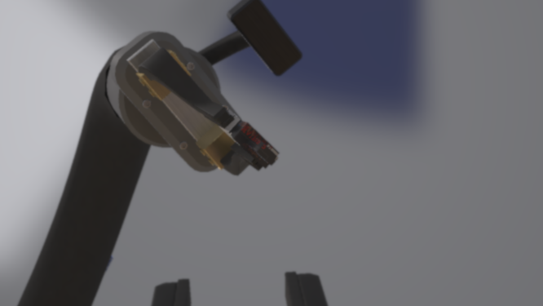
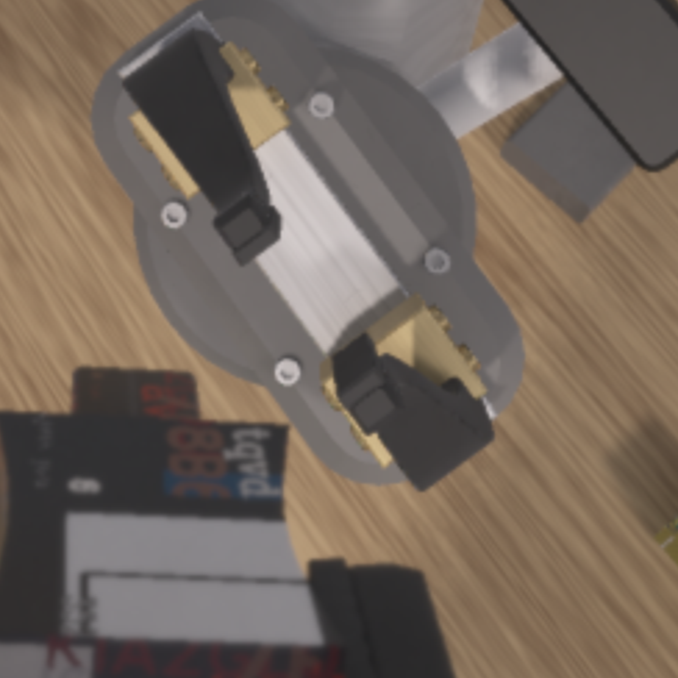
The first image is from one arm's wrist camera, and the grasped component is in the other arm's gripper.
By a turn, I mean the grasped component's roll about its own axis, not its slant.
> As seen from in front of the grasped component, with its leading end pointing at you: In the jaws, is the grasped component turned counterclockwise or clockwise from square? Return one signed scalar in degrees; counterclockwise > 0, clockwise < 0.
7
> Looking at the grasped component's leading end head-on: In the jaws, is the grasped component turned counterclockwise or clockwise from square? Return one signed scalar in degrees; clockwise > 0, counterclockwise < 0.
-7
